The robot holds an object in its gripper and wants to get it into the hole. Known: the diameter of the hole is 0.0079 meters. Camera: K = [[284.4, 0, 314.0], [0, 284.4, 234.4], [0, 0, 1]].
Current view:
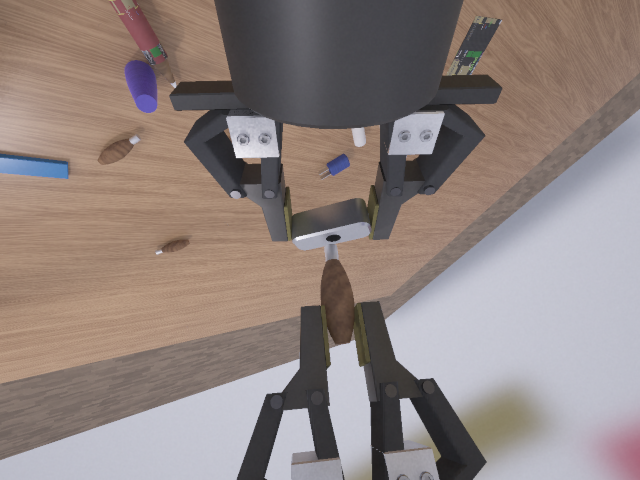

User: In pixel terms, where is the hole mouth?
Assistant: (333, 238)
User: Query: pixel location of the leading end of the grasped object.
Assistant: (330, 246)
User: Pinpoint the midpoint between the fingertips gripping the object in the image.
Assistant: (338, 308)
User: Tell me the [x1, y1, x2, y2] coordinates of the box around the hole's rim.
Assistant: [325, 234, 340, 241]
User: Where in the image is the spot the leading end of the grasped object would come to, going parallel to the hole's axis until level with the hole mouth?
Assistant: (330, 242)
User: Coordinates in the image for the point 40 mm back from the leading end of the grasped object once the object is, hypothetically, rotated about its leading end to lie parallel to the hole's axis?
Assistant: (340, 323)
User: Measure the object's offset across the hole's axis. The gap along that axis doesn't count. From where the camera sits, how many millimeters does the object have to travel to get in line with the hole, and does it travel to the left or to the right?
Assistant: 2 mm, to the right
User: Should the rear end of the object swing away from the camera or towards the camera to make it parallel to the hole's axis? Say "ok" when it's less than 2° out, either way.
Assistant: ok
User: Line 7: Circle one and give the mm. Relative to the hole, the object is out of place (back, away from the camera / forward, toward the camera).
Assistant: Back, away from the camera, 4 mm
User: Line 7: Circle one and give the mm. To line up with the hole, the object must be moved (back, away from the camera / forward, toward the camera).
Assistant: Forward, toward the camera, 4 mm
